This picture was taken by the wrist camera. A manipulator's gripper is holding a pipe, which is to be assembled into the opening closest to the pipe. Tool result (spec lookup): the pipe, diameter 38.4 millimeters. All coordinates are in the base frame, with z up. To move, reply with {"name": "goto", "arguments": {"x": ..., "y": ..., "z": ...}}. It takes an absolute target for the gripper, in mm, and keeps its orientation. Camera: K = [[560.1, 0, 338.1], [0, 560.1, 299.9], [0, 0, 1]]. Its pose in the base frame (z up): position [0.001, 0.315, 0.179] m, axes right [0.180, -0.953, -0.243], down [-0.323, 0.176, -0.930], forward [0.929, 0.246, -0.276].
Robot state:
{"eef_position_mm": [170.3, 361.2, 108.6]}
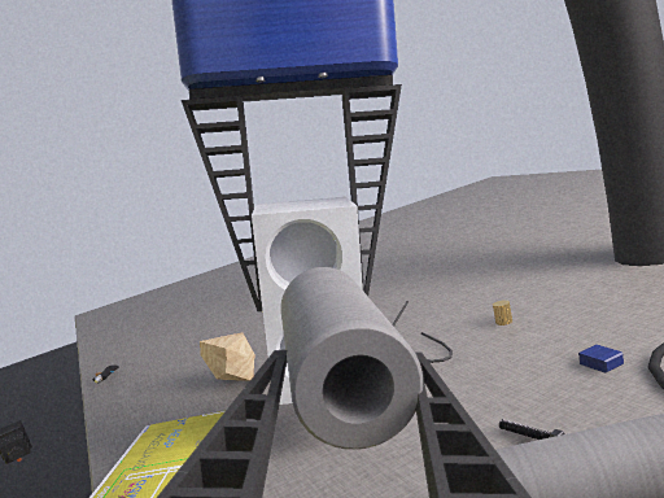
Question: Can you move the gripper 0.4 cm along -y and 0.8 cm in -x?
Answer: {"name": "goto", "arguments": {"x": 162.3, "y": 357.2, "z": 108.6}}
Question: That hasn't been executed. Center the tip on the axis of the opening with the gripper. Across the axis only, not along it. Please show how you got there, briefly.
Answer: Now at [170.3, 361.2, 108.6]
Move by [-0.9, 3.1, 12.6]
x: 170.3 - 0.9 = 169.4
y: 361.2 + 3.1 = 364.3
z: 108.6 + 12.6 = 121.2
Answer: {"name": "goto", "arguments": {"x": 169.4, "y": 364.3, "z": 121.2}}
